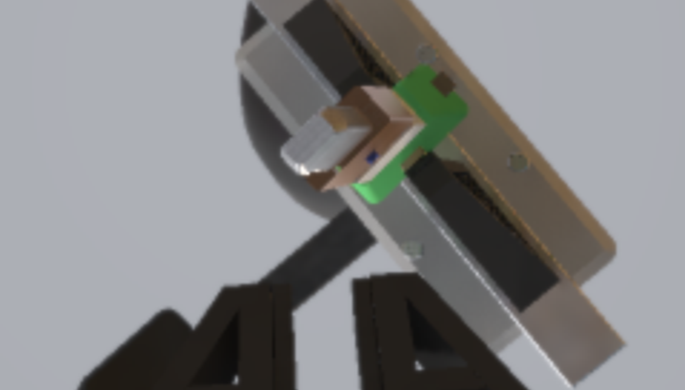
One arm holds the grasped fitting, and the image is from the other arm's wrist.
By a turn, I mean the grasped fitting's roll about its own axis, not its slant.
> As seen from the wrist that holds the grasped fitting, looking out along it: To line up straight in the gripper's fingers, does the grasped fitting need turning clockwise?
No
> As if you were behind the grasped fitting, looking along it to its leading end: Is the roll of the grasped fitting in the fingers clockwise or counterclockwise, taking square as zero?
Clockwise
